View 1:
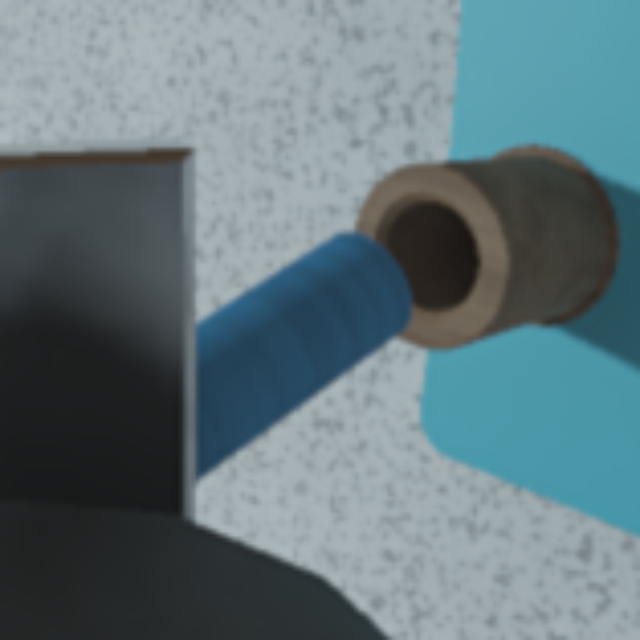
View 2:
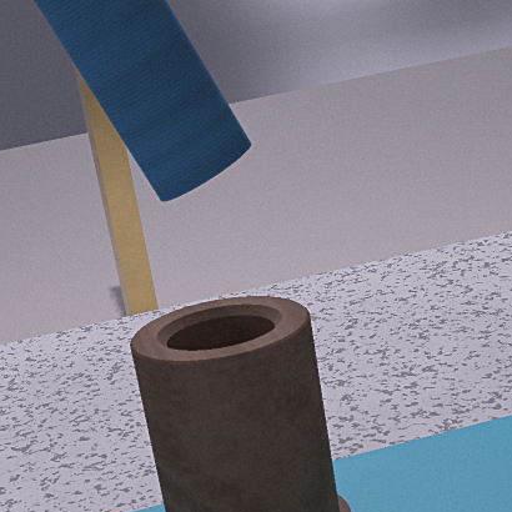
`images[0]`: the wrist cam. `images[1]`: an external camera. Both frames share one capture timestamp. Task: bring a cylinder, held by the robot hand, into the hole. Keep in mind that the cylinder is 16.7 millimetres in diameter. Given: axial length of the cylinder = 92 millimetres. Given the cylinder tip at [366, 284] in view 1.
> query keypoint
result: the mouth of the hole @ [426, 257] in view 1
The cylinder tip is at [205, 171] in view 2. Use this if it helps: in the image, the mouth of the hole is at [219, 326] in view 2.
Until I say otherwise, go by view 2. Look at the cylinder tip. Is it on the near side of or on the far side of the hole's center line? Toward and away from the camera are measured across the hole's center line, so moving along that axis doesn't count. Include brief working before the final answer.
View 2: tip at [205, 171], hole at [219, 326]
View 1: tip at [366, 284], hole at [426, 257]
Let g be the gap along the axis, d the offset away from view 2's camera, and s the offset to the right in view 2
s ≈ 2.3 mm
In view 2 it looks 24.0 mm out along the axis: 0.95 g + 0.32 d = 24.0
In view 1 it looks 2.0 mm across the axis (down is positive): -0.53 d - 0.85 s = 2.0
Solving: g = 27.8 mm, d = -7.5 mm
Answer: near side

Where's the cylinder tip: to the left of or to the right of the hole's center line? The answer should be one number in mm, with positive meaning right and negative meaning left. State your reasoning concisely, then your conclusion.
Tip at [205, 171], hole at [219, 326]
Gap along the axis ≈ 27.8 mm
Pushed straight in, it lands at [235, 338]
Its miss has a component of 13.8 px right
Scale that way ≈ 5.98 px/mm
Offset = 13.8 / 5.98 = 2.3 mm
Answer: +2.3

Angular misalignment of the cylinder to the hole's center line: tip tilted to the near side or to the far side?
near side
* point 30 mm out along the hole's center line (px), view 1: [314, 281]
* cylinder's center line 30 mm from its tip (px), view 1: [210, 391]
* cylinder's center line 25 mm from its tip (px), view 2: [117, 28]
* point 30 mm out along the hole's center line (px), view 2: [187, 151]
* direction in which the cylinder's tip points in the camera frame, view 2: [0.52, 0.79, 0.34]
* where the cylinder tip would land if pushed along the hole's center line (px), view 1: [467, 262]
